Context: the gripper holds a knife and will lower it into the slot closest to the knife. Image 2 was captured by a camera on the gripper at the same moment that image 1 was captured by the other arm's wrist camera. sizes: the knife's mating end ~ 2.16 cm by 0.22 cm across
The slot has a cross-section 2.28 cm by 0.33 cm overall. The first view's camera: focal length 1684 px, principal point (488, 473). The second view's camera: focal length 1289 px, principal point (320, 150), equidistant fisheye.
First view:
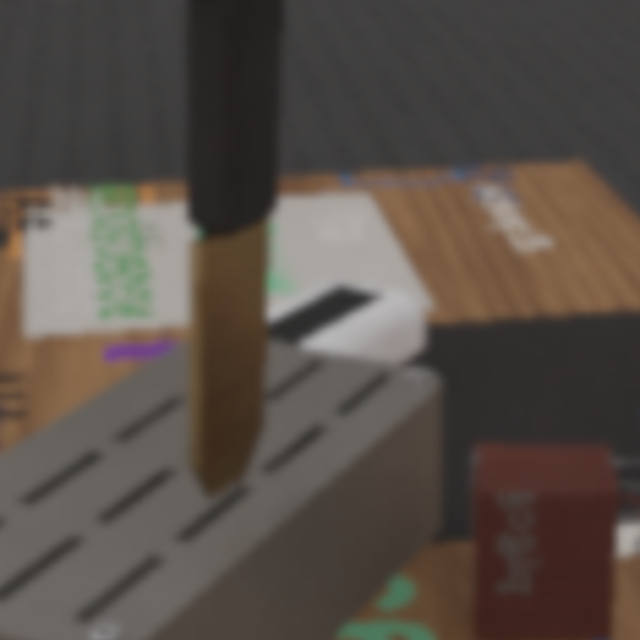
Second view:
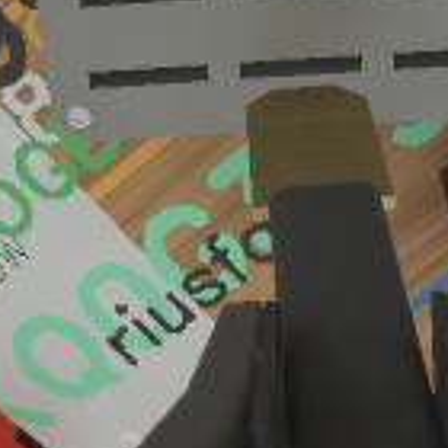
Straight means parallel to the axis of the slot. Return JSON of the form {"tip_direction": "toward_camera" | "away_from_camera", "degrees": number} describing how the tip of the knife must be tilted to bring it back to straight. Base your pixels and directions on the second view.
{"tip_direction": "away_from_camera", "degrees": 3}

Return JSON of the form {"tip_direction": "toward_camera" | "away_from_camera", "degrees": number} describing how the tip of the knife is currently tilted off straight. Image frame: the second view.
{"tip_direction": "toward_camera", "degrees": 3}

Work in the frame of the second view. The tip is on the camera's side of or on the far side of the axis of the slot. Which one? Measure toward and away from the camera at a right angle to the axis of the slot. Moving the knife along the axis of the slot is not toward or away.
far side

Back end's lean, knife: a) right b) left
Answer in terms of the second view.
a
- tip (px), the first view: (226, 487)
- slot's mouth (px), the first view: (215, 512)
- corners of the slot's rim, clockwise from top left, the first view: (171, 539), (240, 484), (256, 487), (187, 543)
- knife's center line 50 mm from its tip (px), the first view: (231, 207)
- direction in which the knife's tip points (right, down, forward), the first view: [-0.08, 0.91, 0.42]
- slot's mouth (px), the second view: (300, 67)
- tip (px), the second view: (303, 89)
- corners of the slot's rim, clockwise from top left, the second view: (239, 62), (361, 55), (362, 71), (240, 79)
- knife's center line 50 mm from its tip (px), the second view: (326, 217)
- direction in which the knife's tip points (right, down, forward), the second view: [-0.08, -0.42, 0.90]
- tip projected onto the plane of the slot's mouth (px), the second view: (303, 79)
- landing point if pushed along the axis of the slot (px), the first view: (228, 514)
